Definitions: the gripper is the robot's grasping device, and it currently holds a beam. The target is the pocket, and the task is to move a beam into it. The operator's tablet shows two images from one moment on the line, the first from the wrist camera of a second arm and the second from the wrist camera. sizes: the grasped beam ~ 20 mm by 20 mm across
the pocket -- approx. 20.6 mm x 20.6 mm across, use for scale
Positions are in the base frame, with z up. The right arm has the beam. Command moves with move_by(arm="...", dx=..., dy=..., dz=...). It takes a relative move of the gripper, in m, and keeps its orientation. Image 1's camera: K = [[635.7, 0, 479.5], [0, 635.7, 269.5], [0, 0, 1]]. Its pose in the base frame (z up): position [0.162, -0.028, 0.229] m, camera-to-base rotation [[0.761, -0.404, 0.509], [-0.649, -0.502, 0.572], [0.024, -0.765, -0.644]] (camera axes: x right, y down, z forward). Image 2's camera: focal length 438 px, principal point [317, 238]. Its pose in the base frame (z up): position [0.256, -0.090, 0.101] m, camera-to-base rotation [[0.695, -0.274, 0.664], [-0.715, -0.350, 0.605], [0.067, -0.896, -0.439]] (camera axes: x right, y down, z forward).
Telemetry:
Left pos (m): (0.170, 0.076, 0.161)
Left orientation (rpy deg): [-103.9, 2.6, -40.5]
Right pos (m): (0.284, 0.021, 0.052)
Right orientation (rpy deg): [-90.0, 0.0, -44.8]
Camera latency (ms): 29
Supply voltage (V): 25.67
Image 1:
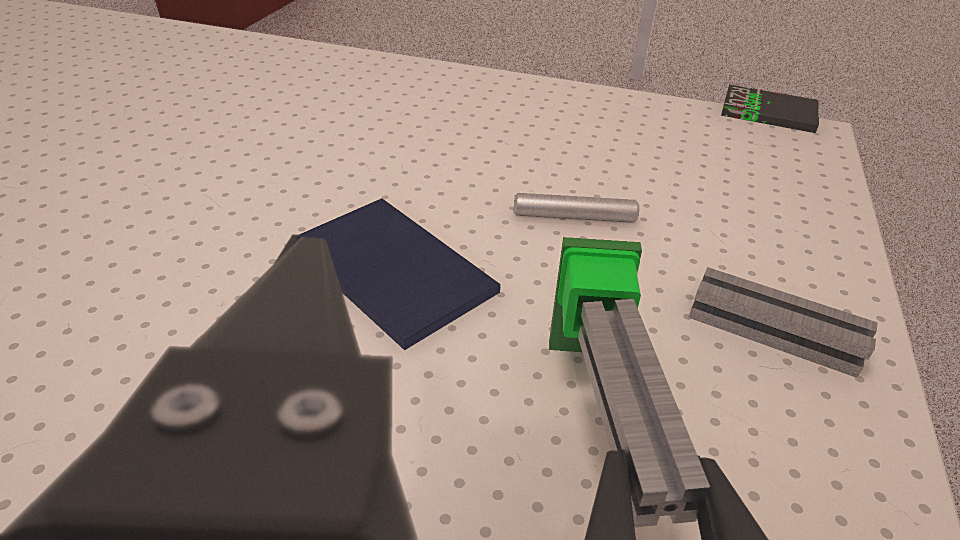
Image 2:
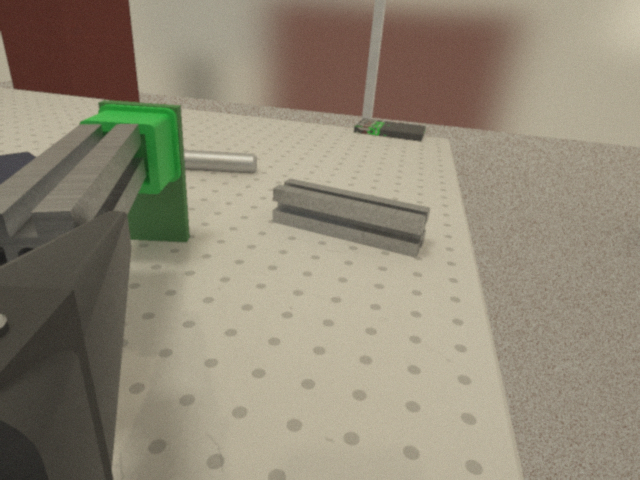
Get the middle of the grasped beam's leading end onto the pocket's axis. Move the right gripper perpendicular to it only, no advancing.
move_by(arm="right", dx=0.000, dy=0.000, dz=-0.005)
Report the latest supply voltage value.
25.67 V
